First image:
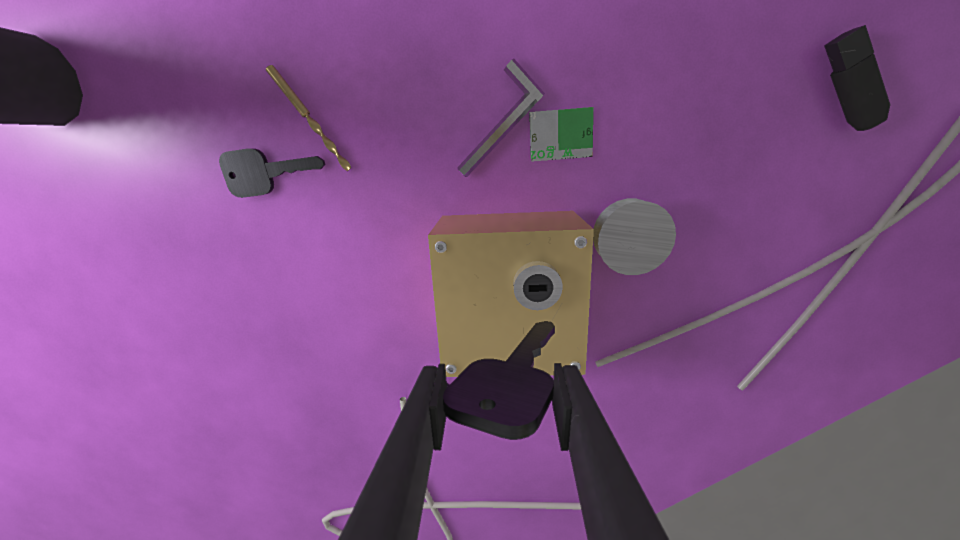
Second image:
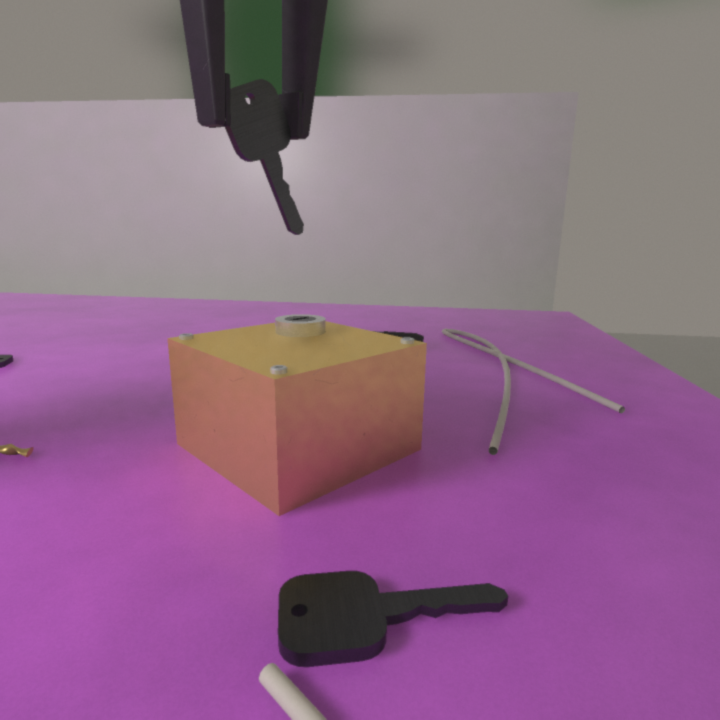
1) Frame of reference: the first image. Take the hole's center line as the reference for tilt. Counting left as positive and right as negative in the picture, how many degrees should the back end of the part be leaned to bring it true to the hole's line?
-22°
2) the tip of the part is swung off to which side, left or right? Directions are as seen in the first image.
right
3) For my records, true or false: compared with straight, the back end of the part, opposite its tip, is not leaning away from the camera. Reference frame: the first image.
True
